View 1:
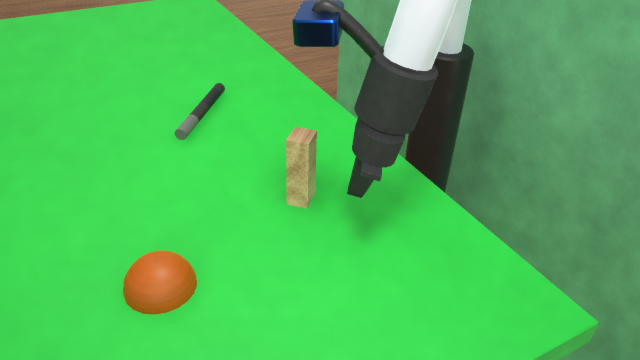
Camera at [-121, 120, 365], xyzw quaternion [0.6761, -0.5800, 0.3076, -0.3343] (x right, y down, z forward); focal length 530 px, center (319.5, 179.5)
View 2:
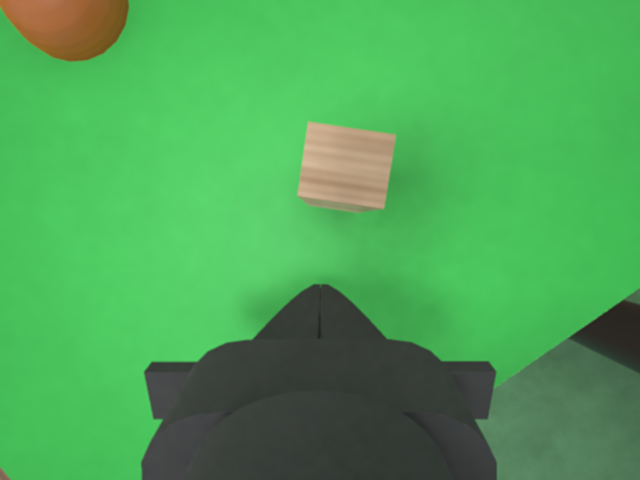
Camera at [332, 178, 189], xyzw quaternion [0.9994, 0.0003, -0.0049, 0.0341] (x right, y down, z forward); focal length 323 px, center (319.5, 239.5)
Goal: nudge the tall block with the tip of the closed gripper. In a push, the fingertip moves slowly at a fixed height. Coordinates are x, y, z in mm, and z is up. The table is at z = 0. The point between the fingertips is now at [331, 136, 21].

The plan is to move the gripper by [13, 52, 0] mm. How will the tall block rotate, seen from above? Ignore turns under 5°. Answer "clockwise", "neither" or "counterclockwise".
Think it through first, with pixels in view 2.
The push goes from [320, 297] to [345, 197].
In view 2, it goes mostly up.
The center of mass is at [339, 180]. Projected to the push's height, it's at [337, 185].
The push's line passes right of the center of mass.
Pushing up, right of the center of mass, turns it counterclockwise.
Answer: counterclockwise

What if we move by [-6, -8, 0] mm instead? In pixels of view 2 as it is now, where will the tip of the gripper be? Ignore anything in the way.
[310, 312]

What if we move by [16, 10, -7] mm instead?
[349, 276]

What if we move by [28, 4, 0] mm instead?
[373, 290]
